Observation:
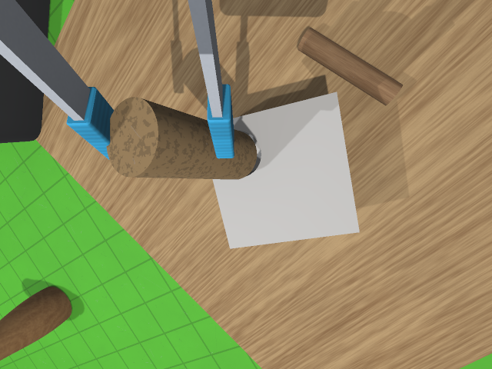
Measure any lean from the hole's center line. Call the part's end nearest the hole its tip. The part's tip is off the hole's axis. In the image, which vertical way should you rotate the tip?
Up
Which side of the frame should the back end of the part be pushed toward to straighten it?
Right
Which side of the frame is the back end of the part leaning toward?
Left
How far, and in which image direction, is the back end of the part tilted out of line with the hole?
18.2° to the left
